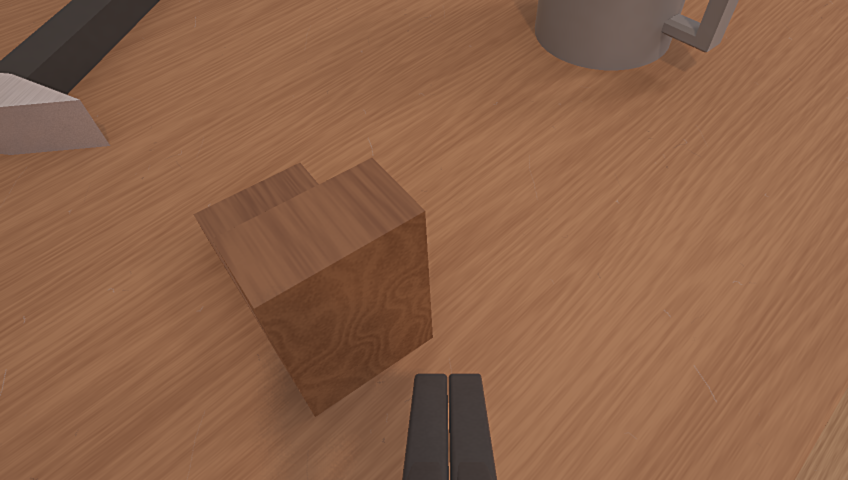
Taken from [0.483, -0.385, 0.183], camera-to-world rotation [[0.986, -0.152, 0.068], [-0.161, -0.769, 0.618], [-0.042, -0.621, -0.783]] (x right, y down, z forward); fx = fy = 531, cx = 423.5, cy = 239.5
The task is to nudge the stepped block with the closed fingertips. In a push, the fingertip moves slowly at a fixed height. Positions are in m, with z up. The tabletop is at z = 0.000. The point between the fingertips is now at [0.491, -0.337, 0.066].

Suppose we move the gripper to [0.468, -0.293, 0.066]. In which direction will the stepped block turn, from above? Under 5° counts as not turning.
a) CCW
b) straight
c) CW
b

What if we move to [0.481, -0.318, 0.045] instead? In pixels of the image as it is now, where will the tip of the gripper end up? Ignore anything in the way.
[400, 360]

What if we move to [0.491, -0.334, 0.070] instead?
[445, 369]

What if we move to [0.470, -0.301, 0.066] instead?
[346, 276]

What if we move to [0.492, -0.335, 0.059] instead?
[450, 392]

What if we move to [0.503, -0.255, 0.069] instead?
[435, 139]

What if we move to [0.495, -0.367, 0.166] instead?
[633, 132]

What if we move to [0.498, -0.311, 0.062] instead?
[453, 298]

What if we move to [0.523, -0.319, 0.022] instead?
[535, 375]
